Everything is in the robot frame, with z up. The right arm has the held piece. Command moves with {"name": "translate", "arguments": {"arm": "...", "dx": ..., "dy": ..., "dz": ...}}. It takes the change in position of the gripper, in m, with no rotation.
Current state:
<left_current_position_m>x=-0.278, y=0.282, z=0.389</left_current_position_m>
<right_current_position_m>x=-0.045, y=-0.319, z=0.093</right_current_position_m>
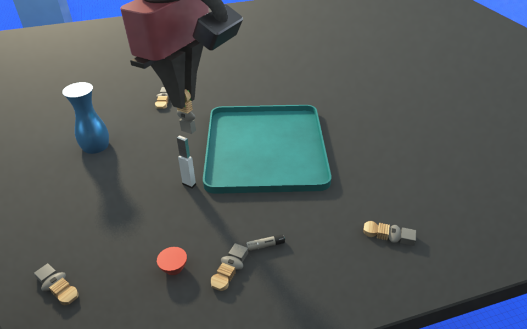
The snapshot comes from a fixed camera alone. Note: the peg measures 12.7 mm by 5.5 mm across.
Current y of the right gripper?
-0.319 m

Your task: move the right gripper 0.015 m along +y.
{"name": "translate", "arguments": {"arm": "right", "dx": 0.000, "dy": 0.015, "dz": 0.000}}
